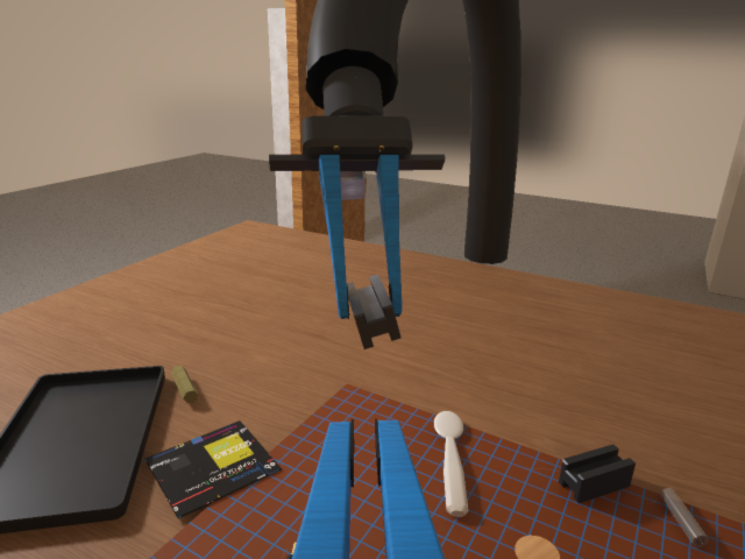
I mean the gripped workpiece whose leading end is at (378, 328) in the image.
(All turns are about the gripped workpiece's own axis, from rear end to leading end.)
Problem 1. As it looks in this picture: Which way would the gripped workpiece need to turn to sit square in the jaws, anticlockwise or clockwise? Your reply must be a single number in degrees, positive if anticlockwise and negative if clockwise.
-15

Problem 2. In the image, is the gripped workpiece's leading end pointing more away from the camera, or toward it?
Toward

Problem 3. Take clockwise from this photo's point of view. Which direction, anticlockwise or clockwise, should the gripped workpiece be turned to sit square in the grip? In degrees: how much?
15° clockwise
